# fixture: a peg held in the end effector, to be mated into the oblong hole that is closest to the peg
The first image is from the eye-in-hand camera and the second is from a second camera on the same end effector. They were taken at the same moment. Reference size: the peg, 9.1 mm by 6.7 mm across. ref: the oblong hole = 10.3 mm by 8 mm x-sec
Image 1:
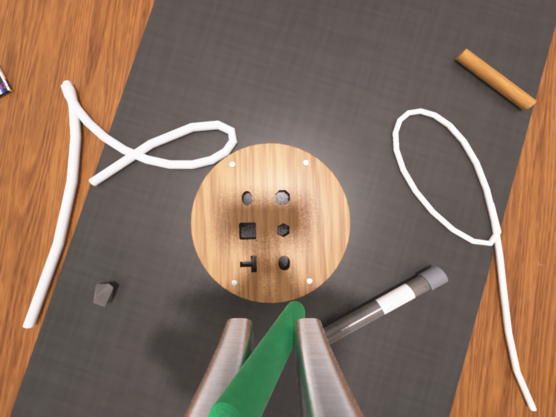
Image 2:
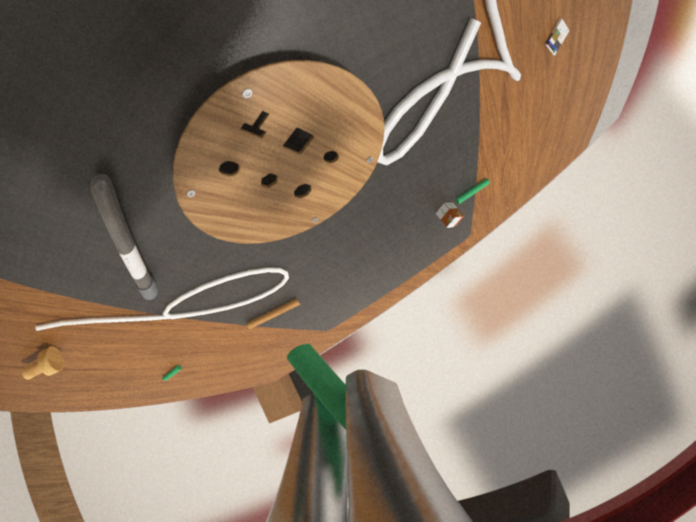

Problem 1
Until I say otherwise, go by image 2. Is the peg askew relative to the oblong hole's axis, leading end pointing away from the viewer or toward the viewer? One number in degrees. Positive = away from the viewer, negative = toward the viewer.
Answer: 13
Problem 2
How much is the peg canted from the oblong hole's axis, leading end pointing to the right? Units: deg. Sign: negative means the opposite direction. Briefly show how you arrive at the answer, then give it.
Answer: Leading end at x=299, y=351
20 mm back along its center line: x=342, y=403
If it were straight, that would be at x=329, y=413
The difference has a component of 15.7 px to the right
At about 3.62 px/mm, that's 15.7 / 3.62 = 4.3 mm
Its rear end leans asin(4.3 / 20) = 12° that way, so its leading end points to the left
Answer: -12
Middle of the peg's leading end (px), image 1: x=295, y=314
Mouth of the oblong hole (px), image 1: x=284, y=263
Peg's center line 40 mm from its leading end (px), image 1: x=249, y=393
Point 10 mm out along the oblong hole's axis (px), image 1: x=284, y=266
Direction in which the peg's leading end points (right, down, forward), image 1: [0.31, 0.05, 0.95]
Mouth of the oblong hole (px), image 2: x=229, y=169
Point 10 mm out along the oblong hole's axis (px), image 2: x=233, y=182
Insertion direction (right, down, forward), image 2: [-0.46, -0.79, 0.41]
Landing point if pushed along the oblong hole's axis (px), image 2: x=228, y=169
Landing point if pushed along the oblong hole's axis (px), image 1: x=284, y=263
